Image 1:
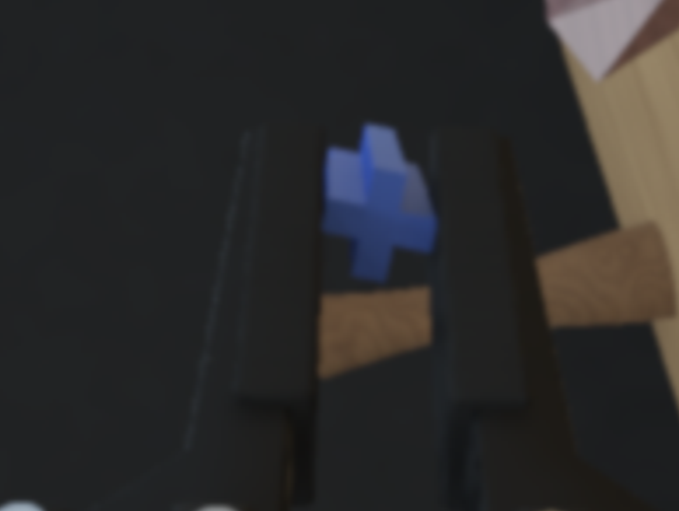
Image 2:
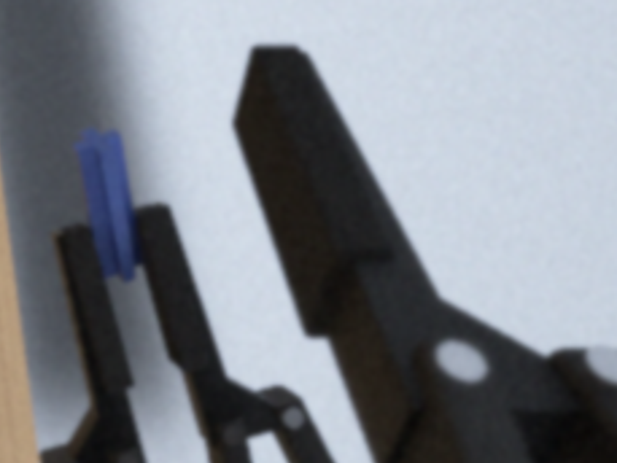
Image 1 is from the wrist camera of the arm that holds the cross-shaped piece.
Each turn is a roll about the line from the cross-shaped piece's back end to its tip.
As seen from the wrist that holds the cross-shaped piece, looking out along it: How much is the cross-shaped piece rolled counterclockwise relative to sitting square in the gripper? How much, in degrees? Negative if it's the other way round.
-10
